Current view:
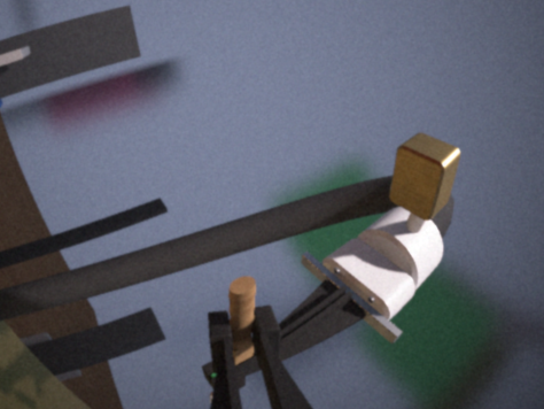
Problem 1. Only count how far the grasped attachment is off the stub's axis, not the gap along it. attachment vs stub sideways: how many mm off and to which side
13.3 mm, right

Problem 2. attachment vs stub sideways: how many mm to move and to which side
13.3 mm, left

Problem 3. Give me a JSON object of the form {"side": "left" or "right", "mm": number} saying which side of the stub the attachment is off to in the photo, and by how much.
{"side": "right", "mm": 13.3}

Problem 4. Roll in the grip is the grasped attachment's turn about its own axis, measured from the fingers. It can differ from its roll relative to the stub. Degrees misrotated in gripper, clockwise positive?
-25°

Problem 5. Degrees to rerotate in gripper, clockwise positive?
+25°

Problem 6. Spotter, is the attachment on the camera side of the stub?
Yes

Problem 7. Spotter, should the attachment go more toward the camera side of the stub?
No
